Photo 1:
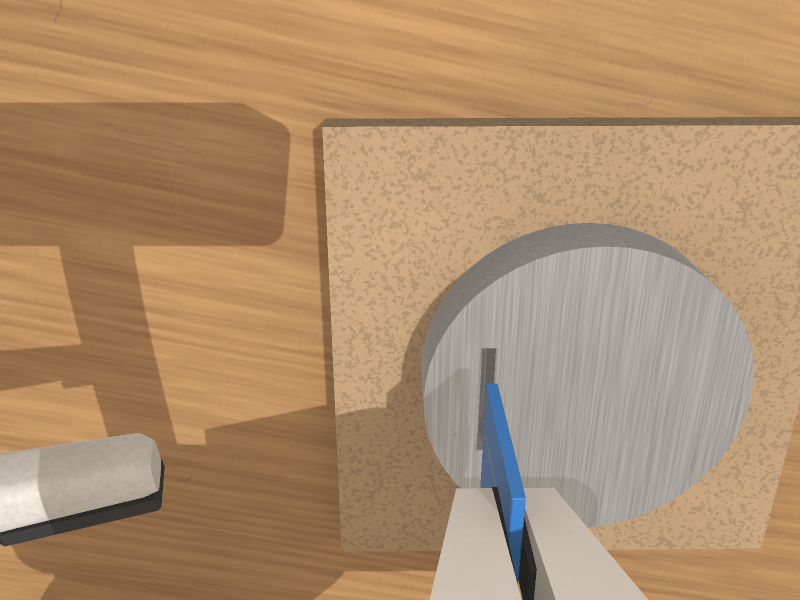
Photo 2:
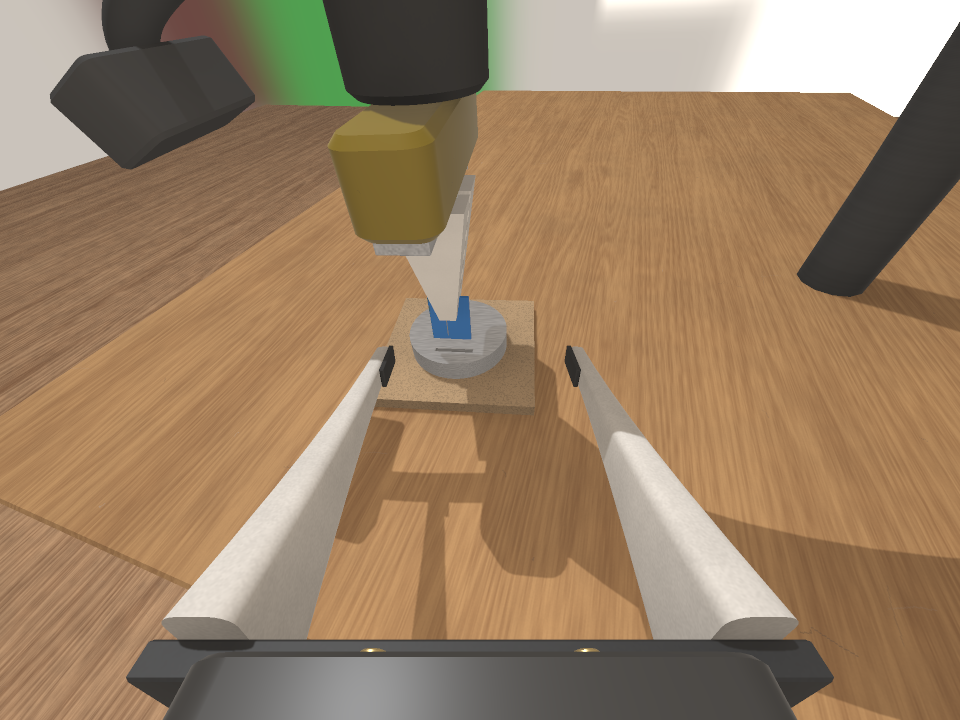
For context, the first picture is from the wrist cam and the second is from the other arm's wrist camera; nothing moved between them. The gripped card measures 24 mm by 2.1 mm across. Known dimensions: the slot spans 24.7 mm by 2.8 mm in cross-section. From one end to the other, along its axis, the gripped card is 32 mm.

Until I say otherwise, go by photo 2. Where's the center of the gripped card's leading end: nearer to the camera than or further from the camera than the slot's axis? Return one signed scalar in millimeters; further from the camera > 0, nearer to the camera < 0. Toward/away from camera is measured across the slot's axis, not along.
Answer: -1.0

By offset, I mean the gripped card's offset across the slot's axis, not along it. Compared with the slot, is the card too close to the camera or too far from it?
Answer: Too close

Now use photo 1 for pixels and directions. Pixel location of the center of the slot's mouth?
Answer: (486, 402)

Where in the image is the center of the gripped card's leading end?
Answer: (488, 436)

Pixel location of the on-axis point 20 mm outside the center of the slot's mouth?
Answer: (499, 461)

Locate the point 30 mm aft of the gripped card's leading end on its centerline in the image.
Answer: (511, 550)

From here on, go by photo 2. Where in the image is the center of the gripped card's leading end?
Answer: (452, 337)

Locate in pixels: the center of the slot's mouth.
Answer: (454, 349)

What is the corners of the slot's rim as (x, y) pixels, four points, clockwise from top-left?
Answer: (436, 347), (472, 349), (472, 352), (435, 350)

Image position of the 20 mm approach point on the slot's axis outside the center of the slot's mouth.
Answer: (450, 326)

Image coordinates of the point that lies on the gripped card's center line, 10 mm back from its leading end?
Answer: (451, 325)

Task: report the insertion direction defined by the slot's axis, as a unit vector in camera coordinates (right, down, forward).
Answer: [0.05, 0.70, 0.72]

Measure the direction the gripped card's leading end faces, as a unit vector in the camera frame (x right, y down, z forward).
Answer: [0.03, 0.70, 0.72]

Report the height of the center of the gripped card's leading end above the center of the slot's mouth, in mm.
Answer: 11.6 mm

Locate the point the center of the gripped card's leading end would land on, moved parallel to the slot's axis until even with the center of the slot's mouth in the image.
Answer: (454, 350)

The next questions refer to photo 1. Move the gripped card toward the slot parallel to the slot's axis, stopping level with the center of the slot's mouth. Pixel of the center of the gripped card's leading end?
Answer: (481, 403)
